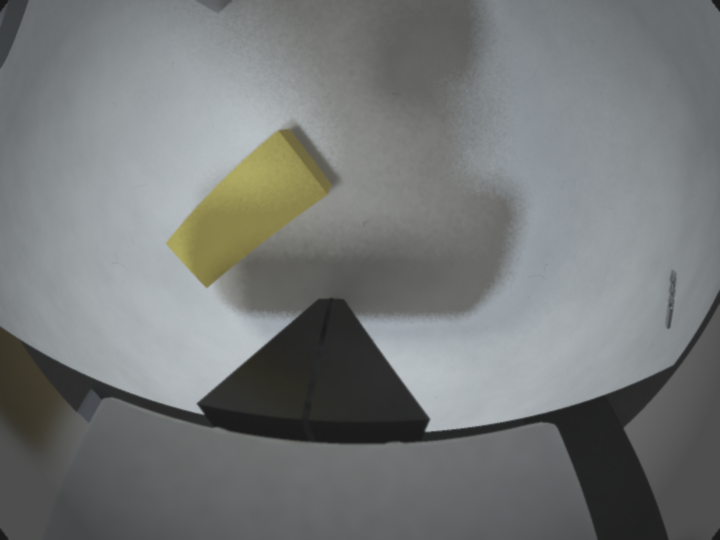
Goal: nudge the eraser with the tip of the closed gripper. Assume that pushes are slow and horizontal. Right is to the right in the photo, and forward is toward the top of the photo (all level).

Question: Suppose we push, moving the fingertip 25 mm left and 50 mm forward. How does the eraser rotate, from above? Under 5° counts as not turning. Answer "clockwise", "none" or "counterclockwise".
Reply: counterclockwise
